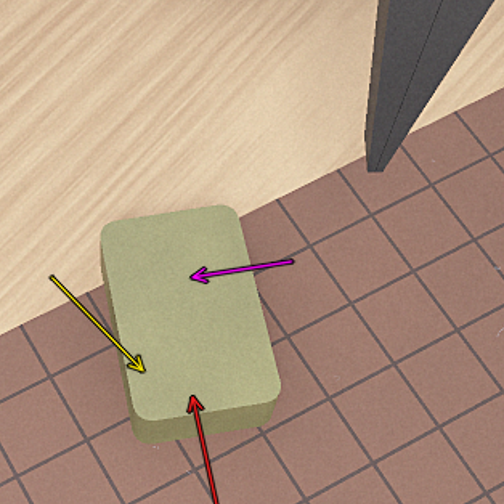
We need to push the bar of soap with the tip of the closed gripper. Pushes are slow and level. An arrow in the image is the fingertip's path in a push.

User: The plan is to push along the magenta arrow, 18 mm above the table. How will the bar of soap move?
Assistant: It slides, and turns counterclockwise by about 15° (seen from above).
